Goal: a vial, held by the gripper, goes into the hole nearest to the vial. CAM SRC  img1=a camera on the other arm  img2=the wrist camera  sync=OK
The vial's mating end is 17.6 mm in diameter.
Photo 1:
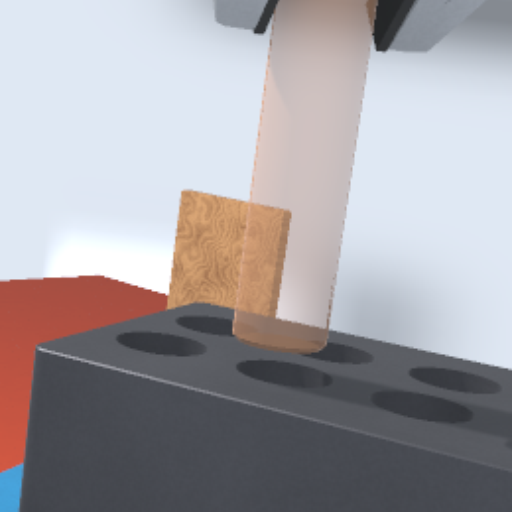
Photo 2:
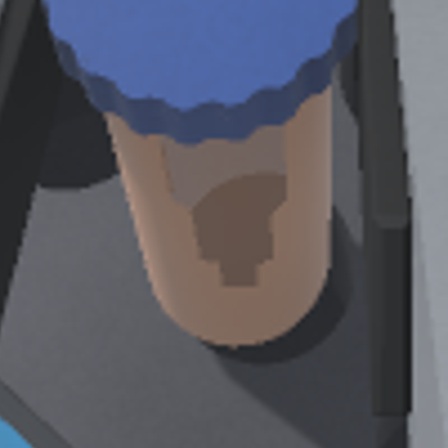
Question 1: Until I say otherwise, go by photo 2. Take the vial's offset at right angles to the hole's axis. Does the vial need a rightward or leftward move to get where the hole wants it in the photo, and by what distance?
Rightward, 2.2 mm
